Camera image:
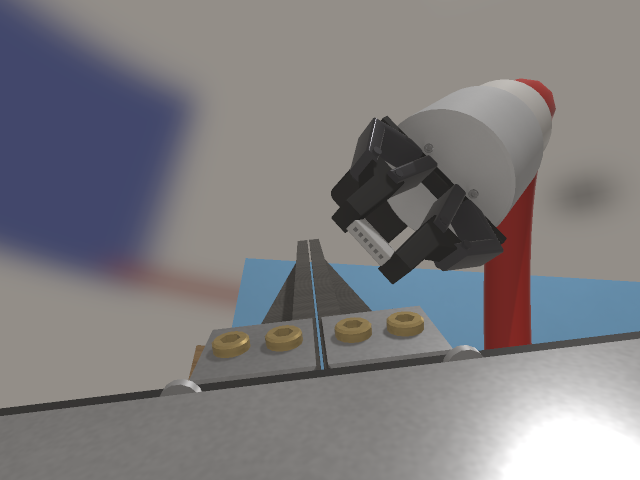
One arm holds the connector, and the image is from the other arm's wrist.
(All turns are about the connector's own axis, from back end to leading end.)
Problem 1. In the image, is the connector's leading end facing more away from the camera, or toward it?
toward
